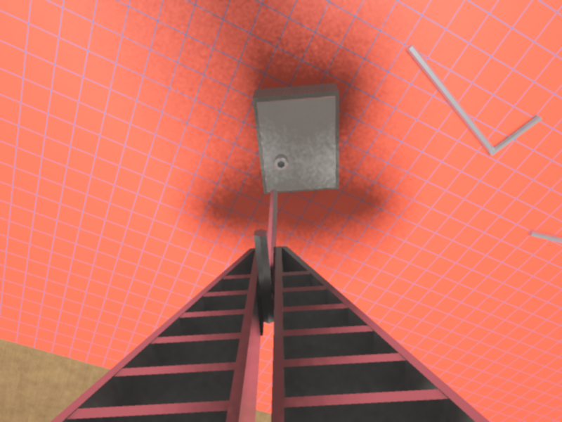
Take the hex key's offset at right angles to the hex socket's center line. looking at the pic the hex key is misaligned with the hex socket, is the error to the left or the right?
to the left
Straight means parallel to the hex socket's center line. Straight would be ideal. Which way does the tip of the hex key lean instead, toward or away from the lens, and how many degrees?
Away from the lens, 3°
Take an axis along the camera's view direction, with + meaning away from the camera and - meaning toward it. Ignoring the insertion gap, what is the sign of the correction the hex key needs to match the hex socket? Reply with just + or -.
-
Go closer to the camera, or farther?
Closer.
